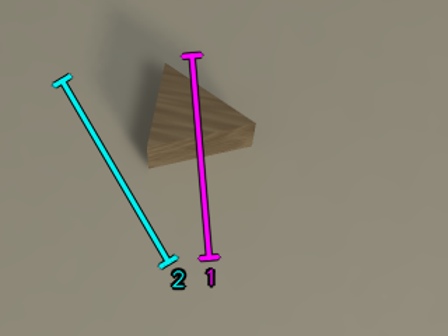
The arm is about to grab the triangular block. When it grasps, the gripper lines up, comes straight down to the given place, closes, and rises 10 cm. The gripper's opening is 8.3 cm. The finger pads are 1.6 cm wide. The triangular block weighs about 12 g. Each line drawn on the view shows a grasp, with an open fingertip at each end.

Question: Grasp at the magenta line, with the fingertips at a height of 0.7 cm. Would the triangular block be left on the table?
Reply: No
